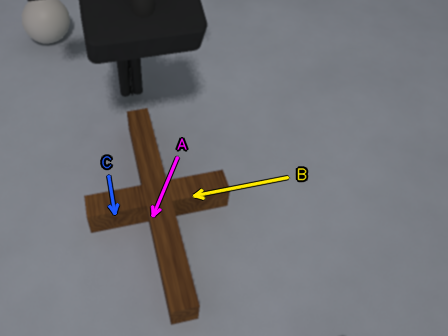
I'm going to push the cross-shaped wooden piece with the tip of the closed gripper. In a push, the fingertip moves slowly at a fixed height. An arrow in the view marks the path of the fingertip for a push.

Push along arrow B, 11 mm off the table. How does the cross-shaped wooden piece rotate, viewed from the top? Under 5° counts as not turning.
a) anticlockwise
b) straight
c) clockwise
b

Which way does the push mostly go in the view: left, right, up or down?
left
